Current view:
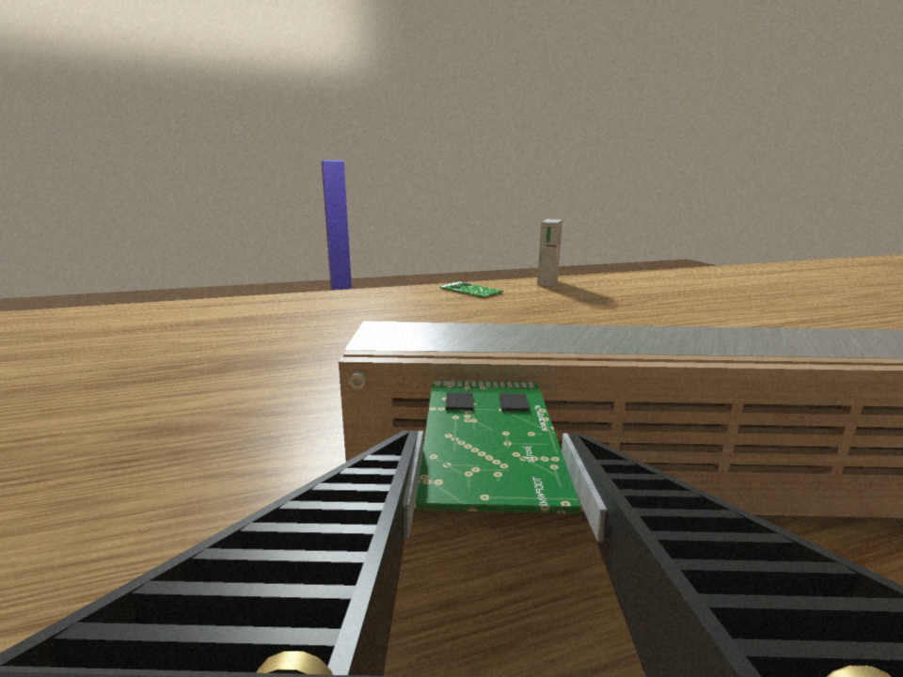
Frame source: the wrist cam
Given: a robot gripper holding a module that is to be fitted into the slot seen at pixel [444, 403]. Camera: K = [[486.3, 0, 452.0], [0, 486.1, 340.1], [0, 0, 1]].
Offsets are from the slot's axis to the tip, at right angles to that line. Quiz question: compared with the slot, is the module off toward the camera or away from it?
Toward it
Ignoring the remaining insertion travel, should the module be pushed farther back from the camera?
Yes.
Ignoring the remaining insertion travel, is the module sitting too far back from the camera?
No.
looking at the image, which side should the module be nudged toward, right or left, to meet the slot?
left
